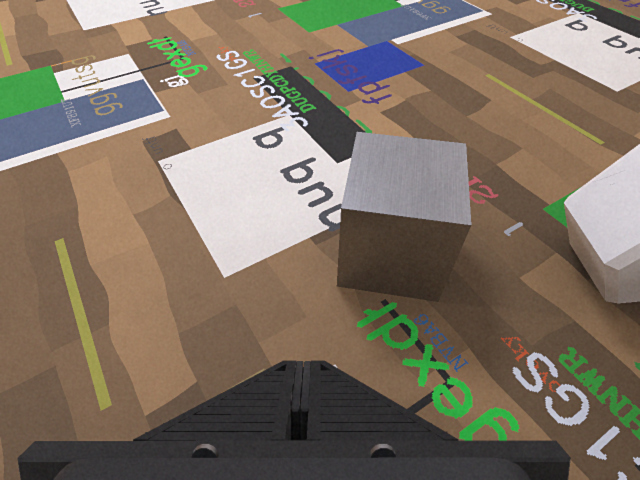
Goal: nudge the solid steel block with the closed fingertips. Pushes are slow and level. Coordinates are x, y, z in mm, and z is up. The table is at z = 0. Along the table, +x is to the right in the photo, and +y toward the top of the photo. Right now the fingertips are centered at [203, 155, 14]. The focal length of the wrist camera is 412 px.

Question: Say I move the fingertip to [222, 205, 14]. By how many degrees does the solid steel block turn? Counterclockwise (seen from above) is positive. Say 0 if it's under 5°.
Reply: -10
